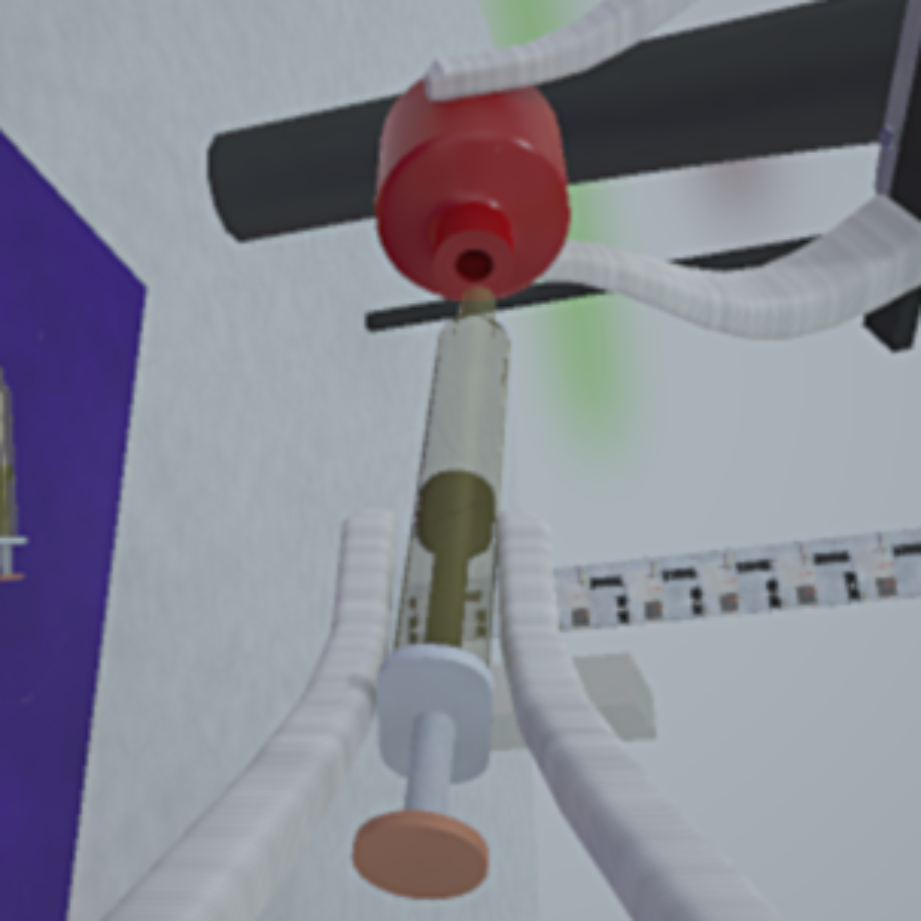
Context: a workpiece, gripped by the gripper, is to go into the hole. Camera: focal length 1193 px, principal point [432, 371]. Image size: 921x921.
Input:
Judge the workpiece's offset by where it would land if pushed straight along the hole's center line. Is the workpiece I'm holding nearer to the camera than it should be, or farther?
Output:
It's nearer than it should be.

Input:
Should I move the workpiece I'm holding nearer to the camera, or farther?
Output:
I should move it farther.

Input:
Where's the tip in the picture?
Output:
[478, 300]

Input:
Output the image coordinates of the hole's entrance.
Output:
[474, 265]

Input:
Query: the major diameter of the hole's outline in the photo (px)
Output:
40

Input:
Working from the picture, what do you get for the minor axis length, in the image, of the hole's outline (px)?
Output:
34

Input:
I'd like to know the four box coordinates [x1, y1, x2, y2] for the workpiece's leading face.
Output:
[462, 287, 494, 313]

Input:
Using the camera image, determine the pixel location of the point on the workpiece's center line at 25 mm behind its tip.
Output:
[467, 405]

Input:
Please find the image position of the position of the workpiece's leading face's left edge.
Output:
[462, 299]

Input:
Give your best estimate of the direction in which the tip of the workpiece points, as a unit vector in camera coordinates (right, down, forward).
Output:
[0.09, -0.61, 0.79]

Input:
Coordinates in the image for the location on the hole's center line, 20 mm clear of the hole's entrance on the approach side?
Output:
[476, 339]

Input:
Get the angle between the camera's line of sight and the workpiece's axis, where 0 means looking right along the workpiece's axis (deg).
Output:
34

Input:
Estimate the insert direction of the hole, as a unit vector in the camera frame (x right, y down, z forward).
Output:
[0.01, -0.61, 0.80]

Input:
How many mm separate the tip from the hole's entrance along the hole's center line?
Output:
11.5 mm

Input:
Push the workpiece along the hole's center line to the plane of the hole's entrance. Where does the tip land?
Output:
[477, 259]
